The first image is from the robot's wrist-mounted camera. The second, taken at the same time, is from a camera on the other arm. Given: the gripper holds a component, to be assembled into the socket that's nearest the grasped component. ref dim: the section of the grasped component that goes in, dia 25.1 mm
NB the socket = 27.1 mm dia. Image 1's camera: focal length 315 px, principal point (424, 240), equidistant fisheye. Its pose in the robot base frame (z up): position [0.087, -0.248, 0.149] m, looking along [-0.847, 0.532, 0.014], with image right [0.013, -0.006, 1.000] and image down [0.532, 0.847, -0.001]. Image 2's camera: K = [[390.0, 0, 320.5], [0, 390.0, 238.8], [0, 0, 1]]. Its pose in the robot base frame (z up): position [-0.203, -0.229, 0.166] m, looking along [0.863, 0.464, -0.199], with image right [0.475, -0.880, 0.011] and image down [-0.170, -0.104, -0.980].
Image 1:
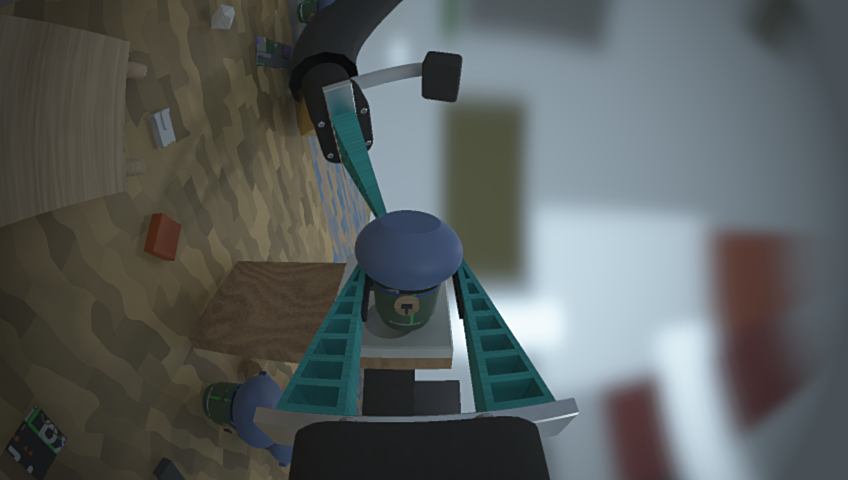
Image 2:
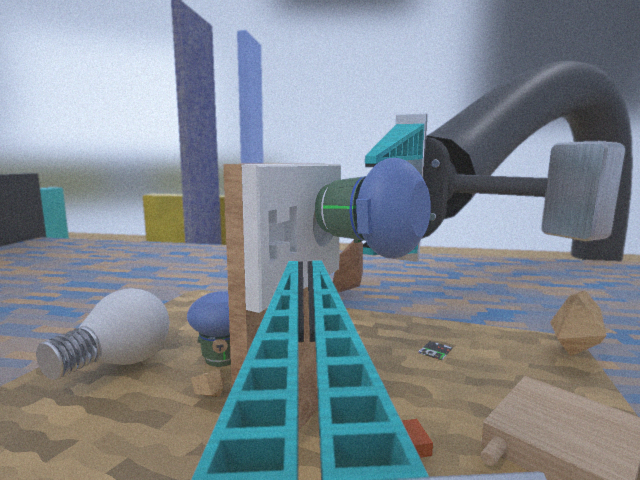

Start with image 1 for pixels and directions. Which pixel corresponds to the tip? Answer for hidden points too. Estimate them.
(404, 315)
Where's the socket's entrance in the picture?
(390, 318)
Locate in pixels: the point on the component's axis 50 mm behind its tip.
(410, 221)
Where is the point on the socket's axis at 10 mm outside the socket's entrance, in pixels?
(389, 303)
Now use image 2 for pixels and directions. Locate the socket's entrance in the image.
(325, 221)
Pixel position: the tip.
(328, 208)
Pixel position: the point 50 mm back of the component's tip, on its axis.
(420, 208)
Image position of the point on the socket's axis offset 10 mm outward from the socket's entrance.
(342, 222)
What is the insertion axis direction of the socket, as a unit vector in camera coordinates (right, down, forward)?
[-0.88, -0.10, 0.46]
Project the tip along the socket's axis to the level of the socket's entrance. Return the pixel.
(325, 208)
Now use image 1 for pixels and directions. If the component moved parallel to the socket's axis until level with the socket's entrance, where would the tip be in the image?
(404, 317)
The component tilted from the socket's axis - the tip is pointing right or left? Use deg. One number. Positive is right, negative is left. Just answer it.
-5
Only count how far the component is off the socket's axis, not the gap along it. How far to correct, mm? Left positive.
6.9 mm
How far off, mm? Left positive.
-6.9 mm
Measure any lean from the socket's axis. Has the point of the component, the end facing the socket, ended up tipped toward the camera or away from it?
Toward the camera
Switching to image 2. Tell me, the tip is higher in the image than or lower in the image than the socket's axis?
higher
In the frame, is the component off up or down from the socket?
up
